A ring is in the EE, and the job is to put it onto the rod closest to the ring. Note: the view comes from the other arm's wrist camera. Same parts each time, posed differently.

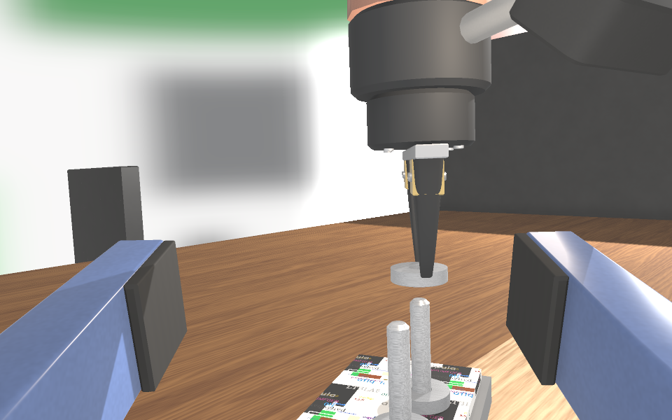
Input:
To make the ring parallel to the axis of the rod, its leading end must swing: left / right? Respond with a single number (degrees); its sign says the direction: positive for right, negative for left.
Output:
0
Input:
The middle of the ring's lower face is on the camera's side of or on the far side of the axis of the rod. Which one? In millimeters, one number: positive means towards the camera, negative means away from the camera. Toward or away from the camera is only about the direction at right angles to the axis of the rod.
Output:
0.0
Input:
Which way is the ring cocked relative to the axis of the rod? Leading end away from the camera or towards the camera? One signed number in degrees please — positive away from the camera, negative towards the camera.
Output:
0
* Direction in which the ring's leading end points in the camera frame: [0.04, 1.00, 0.09]

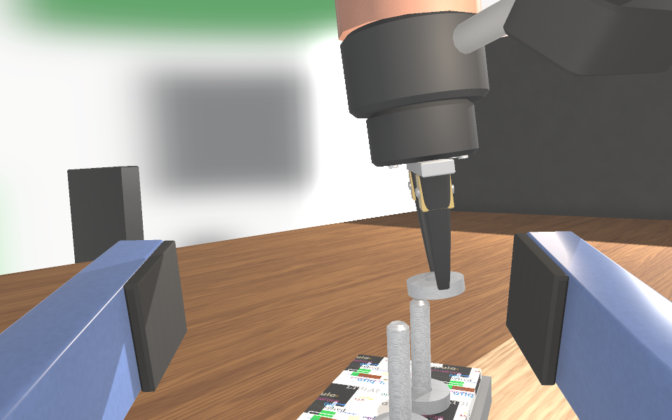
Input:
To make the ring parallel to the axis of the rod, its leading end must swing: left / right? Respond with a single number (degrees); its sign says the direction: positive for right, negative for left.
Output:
-6
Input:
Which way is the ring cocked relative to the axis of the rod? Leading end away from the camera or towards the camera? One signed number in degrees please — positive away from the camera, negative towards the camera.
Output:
2
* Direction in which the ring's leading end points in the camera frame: [0.14, 0.99, 0.10]

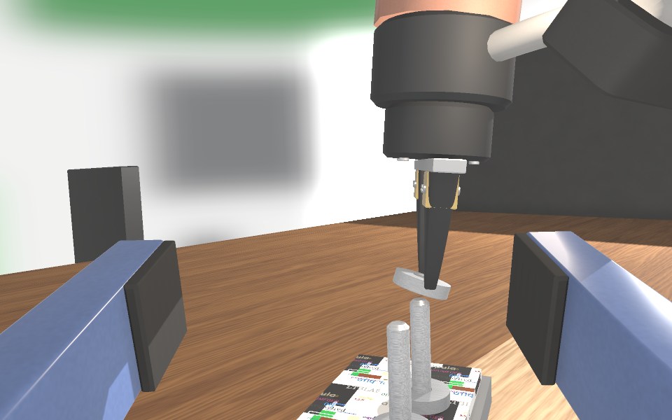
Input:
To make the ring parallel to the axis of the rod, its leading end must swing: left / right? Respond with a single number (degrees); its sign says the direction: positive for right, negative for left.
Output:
19
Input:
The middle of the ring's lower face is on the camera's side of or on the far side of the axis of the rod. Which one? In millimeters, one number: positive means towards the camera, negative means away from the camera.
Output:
0.1
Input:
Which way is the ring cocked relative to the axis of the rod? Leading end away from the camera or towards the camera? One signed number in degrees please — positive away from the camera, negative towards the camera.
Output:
-6
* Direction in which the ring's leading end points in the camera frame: [-0.30, 0.95, 0.04]

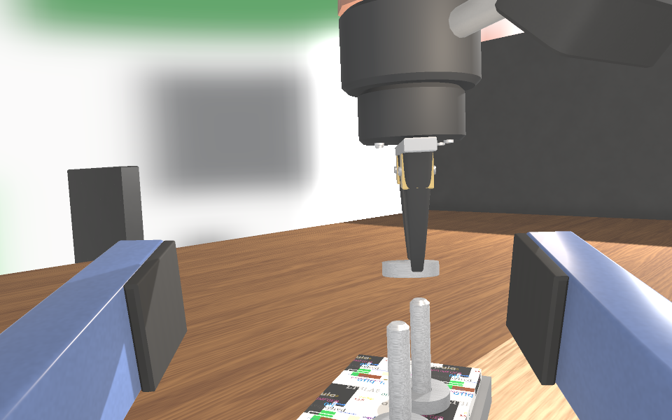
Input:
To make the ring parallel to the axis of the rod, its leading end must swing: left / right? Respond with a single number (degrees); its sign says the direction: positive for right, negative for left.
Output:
0
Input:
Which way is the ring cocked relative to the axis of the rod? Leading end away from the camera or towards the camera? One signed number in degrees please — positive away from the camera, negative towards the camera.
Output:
-7
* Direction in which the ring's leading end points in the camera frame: [0.03, 1.00, -0.04]

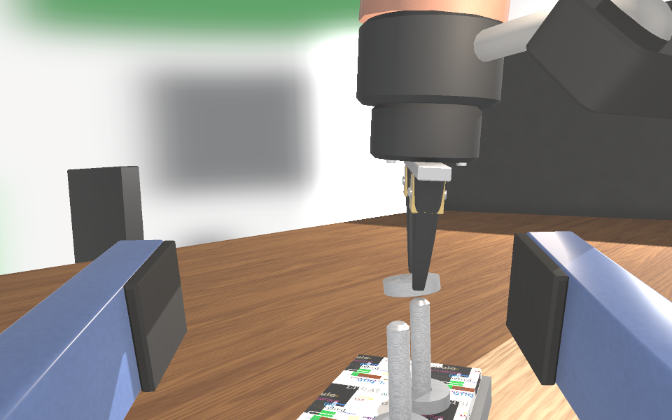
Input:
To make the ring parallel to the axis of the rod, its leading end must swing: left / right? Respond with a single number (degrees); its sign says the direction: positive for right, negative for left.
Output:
-5
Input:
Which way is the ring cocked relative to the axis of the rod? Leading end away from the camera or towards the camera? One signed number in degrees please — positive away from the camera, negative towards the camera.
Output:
-3
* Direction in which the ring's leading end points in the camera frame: [0.11, 0.99, 0.02]

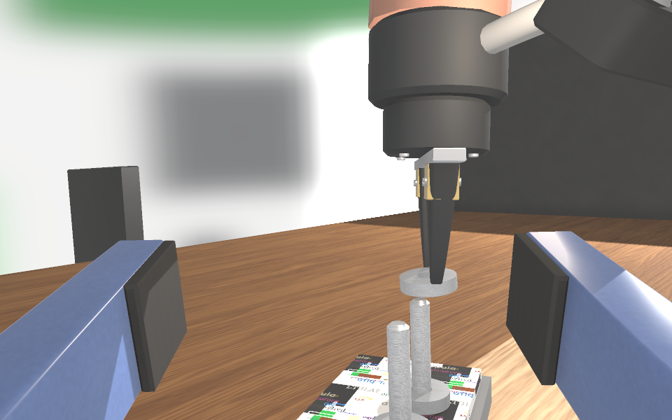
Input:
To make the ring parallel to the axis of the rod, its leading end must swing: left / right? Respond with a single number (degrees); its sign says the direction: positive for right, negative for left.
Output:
-3
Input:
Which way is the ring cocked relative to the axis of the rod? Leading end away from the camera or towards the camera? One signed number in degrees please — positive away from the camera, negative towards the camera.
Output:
4
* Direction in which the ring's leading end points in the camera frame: [0.10, 0.98, 0.15]

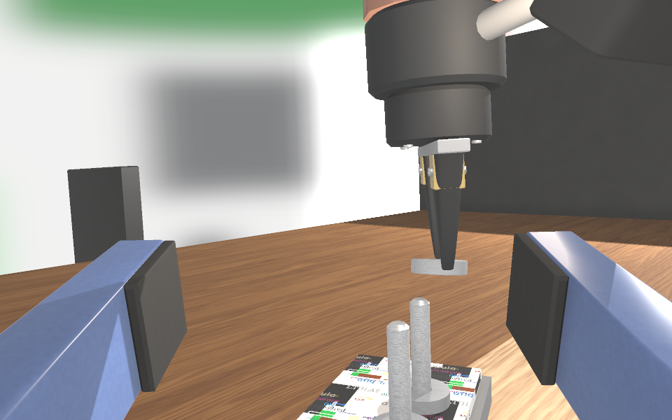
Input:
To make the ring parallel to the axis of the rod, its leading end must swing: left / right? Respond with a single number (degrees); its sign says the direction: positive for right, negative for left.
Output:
2
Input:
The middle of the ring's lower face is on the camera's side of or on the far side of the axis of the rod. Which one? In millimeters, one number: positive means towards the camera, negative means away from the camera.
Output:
-7.9
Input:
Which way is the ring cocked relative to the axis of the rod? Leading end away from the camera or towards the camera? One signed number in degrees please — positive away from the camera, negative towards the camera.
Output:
-9
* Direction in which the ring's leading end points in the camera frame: [-0.03, 1.00, -0.06]
